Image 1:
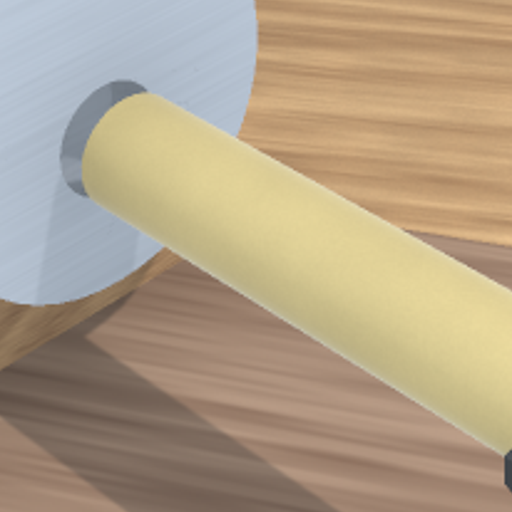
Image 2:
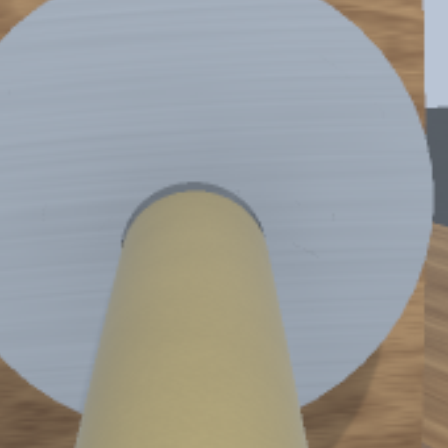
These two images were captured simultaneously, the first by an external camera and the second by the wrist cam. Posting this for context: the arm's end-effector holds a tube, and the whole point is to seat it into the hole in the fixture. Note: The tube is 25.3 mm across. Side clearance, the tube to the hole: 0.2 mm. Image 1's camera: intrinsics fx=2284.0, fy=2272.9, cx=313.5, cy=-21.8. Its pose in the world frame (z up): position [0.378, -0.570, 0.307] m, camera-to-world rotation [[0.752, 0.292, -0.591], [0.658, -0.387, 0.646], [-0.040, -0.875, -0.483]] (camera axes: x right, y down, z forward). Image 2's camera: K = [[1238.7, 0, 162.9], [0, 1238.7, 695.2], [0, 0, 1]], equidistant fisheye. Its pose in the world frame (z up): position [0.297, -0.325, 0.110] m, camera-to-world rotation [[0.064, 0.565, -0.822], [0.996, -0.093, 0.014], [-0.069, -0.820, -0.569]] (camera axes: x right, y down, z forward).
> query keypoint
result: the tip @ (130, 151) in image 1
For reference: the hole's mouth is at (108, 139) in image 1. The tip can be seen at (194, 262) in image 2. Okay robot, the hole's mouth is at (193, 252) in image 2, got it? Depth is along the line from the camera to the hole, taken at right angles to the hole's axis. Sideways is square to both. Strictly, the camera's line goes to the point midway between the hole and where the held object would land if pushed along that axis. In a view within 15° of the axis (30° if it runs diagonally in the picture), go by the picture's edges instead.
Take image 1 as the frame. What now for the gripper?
It's lined up and straight, so push it straight in.
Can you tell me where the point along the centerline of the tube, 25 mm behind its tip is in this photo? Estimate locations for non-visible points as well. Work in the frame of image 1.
(212, 199)
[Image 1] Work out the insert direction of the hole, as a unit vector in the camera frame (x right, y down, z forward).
[-0.71, -0.31, 0.63]
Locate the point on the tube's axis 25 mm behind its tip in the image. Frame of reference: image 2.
(194, 303)
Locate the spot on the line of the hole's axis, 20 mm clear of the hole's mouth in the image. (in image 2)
(197, 282)
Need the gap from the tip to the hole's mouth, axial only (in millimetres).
6.8
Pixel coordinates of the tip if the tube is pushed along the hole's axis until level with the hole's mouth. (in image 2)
(193, 252)
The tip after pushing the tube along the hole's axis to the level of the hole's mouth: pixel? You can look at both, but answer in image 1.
(108, 139)
